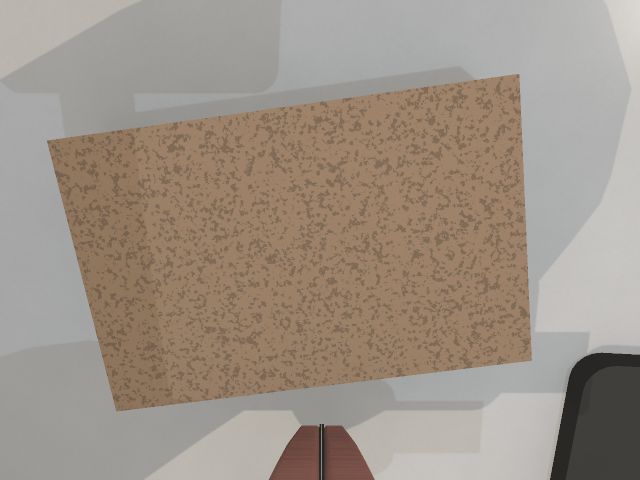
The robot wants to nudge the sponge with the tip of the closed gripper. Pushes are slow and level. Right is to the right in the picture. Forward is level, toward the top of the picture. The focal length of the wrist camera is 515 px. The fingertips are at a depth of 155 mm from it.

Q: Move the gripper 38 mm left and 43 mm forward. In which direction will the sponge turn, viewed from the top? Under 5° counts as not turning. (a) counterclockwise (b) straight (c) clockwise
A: c
